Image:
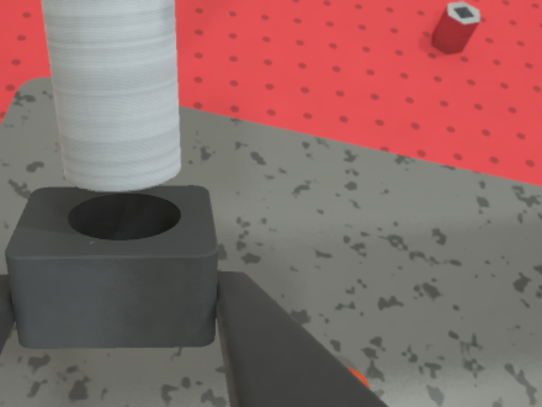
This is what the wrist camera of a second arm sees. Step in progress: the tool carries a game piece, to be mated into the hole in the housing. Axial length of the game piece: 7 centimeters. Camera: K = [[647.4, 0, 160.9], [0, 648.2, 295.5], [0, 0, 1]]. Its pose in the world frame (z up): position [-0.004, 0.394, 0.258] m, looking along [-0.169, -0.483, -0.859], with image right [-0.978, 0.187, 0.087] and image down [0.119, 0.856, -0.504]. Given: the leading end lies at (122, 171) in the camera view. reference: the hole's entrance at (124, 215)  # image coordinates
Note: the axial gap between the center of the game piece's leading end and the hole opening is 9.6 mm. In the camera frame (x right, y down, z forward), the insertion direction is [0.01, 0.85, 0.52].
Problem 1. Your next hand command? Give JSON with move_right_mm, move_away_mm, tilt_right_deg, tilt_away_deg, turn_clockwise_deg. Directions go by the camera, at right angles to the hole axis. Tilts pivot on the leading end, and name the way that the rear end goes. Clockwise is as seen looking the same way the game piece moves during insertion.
{"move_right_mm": -0.1, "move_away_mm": 0.0, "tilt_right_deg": 2, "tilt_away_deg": -1, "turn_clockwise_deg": 0}
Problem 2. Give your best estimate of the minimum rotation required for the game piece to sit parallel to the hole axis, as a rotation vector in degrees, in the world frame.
[-1, -2, -1]
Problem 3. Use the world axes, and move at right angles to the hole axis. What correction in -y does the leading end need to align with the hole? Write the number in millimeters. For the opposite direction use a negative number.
0.0
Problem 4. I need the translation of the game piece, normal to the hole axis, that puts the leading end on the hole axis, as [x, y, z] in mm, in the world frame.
[0.1, 0.0, 0.0]
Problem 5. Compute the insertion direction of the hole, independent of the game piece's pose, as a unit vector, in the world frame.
[0.00, 0.48, -0.88]
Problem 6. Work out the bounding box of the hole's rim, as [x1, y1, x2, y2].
[67, 193, 180, 240]
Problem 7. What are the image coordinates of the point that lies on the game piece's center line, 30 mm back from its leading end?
(109, 12)
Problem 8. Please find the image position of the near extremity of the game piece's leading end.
(123, 192)
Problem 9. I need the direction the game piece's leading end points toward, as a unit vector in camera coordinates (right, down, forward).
[0.05, 0.86, 0.51]
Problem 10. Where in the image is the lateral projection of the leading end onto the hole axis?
(122, 171)
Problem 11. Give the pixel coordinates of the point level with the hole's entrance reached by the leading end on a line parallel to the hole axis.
(125, 215)
